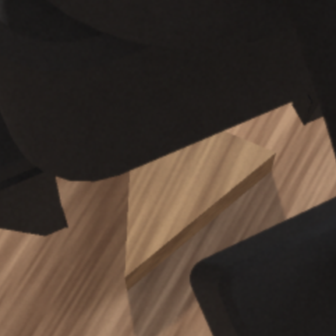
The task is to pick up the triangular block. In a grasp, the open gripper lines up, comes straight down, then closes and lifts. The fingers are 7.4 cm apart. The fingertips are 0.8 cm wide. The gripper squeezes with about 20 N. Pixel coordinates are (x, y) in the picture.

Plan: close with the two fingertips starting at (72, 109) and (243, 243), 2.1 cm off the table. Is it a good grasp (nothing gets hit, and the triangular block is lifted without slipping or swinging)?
No.
